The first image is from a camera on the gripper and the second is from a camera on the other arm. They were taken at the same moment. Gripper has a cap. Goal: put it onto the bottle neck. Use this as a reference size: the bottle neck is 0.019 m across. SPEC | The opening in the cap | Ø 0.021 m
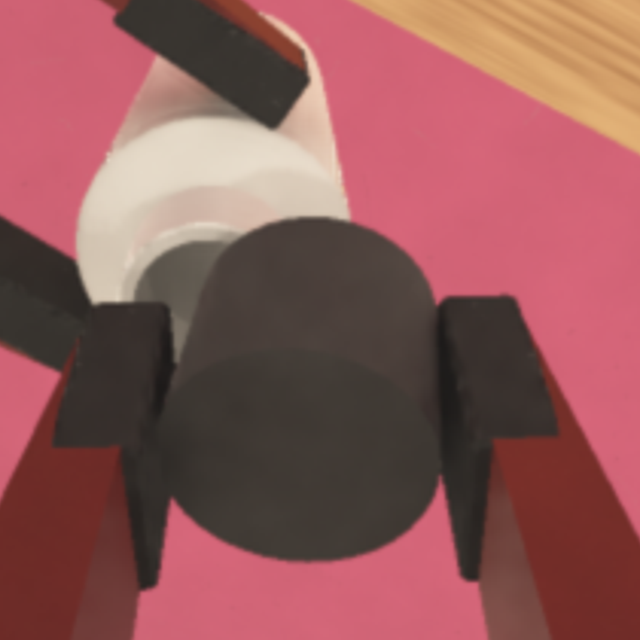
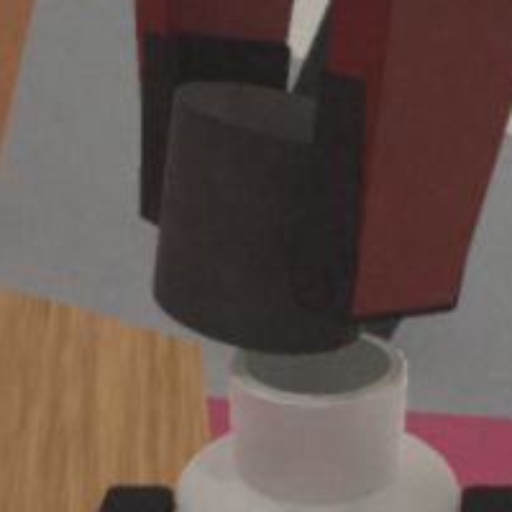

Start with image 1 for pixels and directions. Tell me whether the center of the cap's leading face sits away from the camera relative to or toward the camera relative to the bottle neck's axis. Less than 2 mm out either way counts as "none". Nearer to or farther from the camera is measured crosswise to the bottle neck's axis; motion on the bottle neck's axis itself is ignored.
none

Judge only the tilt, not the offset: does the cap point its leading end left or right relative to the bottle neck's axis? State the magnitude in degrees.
Right, 7°

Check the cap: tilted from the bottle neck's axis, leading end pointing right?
Yes

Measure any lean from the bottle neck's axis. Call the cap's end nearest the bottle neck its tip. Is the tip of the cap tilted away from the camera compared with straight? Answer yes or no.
no

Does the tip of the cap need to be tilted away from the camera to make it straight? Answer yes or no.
yes

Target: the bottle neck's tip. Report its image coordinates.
(208, 309)

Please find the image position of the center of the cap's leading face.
(318, 318)

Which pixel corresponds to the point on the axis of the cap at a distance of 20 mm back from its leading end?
(297, 454)

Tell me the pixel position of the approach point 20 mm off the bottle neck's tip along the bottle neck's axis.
(195, 411)

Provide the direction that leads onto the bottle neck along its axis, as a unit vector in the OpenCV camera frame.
[-0.05, -0.39, 0.92]

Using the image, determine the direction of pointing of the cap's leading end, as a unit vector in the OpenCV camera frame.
[0.08, -0.53, 0.84]

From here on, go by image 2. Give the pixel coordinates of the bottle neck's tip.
(317, 361)

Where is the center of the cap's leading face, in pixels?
(259, 306)

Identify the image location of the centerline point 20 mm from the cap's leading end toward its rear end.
(293, 125)

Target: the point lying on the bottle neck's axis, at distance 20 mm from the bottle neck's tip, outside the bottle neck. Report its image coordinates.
(317, 167)

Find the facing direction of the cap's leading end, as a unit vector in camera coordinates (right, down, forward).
[-0.21, 0.83, 0.51]

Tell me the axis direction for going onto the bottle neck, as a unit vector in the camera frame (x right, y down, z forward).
[0.00, 0.86, 0.51]

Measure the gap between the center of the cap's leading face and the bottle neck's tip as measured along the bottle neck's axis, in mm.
3 mm

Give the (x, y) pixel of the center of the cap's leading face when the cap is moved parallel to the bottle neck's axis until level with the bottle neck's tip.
(260, 327)

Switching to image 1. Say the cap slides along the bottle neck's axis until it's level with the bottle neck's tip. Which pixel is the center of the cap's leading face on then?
(317, 307)

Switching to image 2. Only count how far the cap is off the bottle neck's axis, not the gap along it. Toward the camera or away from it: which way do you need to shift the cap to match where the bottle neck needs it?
Toward

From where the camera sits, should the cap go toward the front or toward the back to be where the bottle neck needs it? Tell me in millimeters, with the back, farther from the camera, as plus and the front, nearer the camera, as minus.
-9 mm
